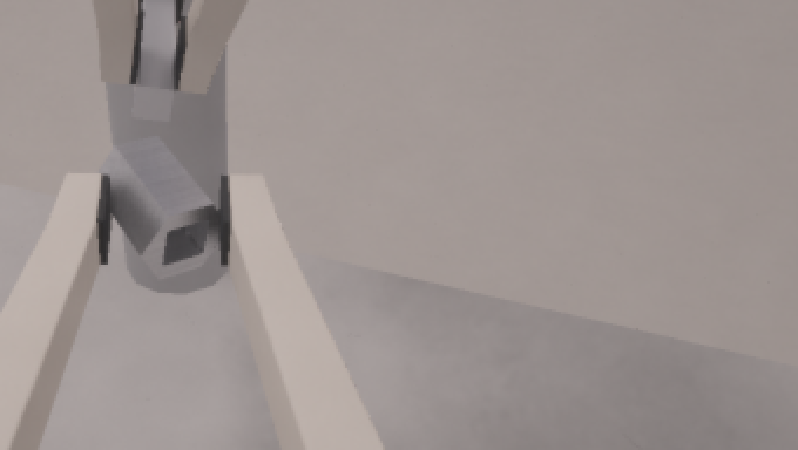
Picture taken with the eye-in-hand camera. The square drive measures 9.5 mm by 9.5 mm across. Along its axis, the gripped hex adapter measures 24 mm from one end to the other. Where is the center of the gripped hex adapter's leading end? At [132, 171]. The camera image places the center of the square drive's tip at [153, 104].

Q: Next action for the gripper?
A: Swing the gripped hex adapter's back end 29° left and 2° toward the camera, pivoting on its leading end. Roll it 2° clockwise, as seen from its back end. Move the gripped hex adapter 3.8 mm right. Then push it straight on.
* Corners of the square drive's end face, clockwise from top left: [136, 85], [174, 90], [169, 122], [132, 117]
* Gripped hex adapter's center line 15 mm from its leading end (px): [164, 214]
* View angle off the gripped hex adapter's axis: 48°
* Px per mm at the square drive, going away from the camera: 3.4
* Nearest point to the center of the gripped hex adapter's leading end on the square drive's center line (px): [149, 174]
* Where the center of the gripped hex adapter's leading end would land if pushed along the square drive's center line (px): [137, 101]
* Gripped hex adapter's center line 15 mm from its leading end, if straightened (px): [129, 215]
